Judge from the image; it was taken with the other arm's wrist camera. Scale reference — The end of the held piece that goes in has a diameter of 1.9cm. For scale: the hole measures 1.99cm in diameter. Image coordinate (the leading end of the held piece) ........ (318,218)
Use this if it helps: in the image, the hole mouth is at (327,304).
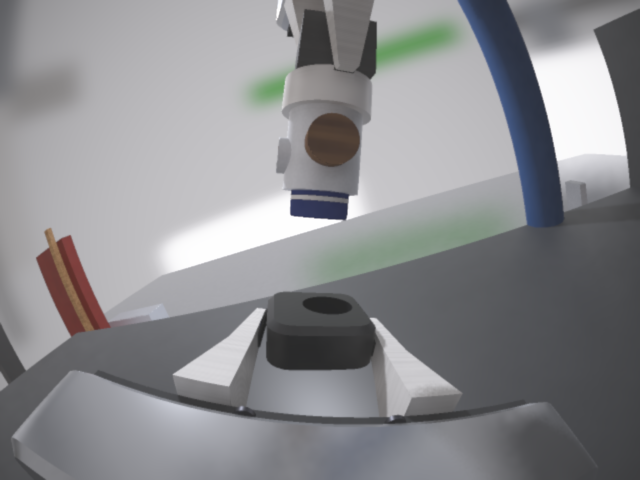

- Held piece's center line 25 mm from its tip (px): (324,142)
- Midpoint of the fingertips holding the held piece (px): (328,88)
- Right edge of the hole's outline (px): (352,306)
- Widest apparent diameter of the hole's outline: 50 px
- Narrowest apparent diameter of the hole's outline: 17 px
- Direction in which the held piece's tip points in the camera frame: [-0.08, 0.99, 0.11]
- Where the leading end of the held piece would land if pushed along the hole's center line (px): (310,317)
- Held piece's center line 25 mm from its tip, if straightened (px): (324,142)

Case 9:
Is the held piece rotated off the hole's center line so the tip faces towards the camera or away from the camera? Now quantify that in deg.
2° towards

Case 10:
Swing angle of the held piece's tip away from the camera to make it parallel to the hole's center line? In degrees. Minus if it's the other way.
2

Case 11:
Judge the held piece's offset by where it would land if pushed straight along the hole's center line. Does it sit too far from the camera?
No.

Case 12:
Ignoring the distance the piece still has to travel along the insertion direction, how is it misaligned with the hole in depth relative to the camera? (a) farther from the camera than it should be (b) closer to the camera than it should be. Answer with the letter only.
b
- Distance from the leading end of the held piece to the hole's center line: 15.4 mm
